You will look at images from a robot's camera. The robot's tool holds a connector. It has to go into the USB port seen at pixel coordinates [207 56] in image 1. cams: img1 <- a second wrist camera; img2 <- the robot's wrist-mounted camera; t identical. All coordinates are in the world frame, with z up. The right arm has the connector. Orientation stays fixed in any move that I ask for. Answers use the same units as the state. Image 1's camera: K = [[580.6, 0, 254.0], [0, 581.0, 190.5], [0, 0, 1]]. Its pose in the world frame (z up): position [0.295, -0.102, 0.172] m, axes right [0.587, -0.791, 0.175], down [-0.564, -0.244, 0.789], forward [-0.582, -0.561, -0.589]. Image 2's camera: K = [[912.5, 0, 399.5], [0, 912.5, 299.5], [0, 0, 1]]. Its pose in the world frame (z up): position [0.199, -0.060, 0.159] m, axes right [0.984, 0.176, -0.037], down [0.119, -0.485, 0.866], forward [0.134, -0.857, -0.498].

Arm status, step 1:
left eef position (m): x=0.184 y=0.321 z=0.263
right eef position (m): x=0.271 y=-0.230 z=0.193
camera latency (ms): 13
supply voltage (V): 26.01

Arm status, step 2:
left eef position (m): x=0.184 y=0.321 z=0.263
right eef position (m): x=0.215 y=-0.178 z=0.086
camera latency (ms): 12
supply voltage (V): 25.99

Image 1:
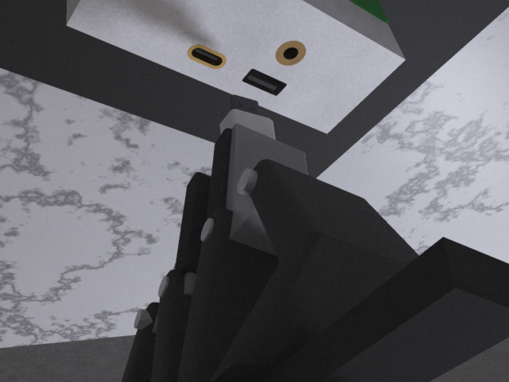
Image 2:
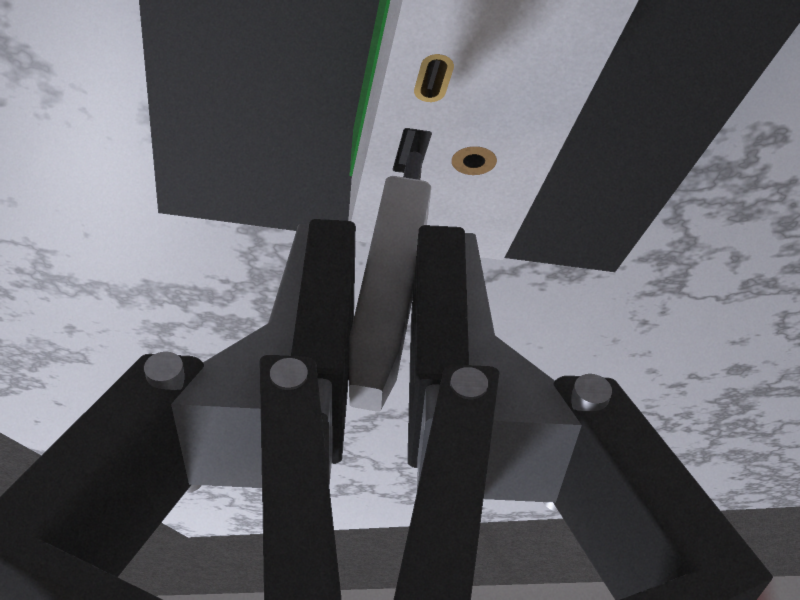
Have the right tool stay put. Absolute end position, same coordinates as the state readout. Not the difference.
x=0.215 y=-0.178 z=0.086
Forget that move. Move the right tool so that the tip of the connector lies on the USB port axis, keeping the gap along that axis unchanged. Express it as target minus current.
x=0.001 y=0.010 z=0.000
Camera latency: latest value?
12 ms
